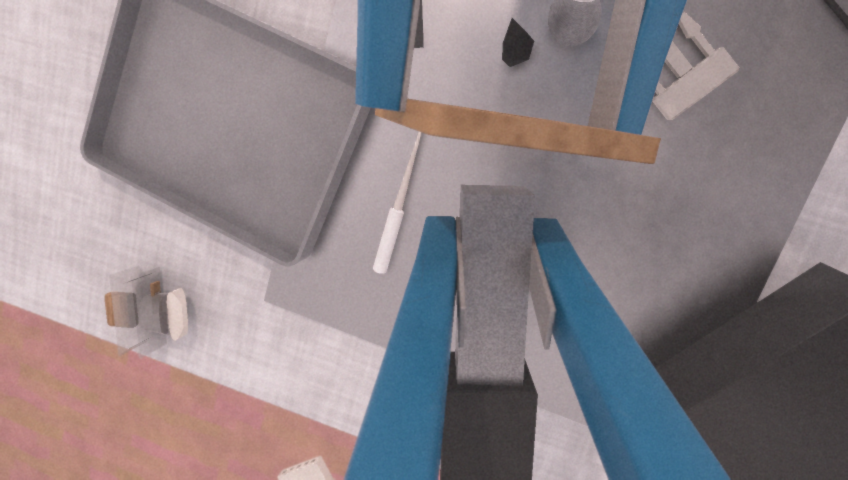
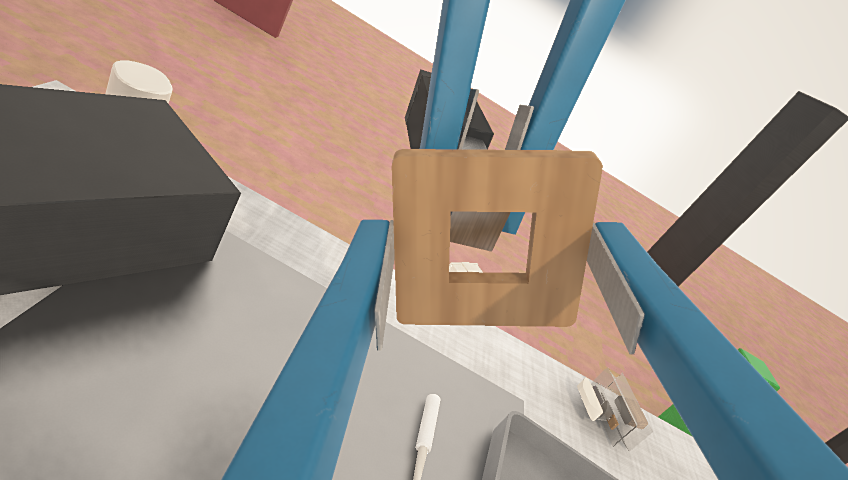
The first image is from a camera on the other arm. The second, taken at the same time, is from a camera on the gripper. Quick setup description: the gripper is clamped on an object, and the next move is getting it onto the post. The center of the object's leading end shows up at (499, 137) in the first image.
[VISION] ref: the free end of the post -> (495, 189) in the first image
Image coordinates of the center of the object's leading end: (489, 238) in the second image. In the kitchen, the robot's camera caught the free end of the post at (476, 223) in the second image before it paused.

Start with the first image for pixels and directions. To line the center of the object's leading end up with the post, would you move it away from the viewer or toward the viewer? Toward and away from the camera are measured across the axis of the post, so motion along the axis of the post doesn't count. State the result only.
away
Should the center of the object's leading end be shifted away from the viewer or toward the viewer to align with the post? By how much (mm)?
away, 3.4 mm
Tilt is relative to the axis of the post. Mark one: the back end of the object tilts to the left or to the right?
right
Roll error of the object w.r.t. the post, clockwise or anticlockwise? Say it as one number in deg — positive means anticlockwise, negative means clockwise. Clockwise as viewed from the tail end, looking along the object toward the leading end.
18.4
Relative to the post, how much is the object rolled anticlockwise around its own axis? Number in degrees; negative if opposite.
18.4
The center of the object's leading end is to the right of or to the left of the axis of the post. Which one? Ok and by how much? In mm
right, 0.4 mm
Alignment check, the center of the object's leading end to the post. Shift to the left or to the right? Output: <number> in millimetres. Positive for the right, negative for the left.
-0.4
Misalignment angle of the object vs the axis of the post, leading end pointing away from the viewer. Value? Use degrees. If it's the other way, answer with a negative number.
0.8
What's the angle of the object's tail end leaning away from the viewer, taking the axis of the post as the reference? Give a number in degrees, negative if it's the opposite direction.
-0.8
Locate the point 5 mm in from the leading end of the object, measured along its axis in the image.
(502, 117)
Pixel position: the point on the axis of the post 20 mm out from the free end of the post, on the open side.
(498, 115)
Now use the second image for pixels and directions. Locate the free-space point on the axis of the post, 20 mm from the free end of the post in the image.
(488, 258)
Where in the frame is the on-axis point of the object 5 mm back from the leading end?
(490, 247)
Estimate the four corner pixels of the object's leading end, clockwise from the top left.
(392, 148), (598, 150), (571, 315), (397, 312)
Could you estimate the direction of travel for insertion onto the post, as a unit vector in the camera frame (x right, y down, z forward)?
[-0.09, -0.54, 0.83]
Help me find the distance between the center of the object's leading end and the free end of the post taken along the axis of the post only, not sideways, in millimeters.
14.4 mm
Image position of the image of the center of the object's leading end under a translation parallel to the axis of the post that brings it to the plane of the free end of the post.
(480, 214)
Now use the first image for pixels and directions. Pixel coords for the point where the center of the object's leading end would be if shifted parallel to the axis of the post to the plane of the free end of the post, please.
(496, 191)
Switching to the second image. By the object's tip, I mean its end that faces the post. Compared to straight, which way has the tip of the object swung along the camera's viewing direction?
Away from the camera
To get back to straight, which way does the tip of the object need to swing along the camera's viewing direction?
Toward the camera
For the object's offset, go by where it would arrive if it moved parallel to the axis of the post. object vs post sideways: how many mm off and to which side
2.1 mm, right
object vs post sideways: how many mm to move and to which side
2.1 mm, left
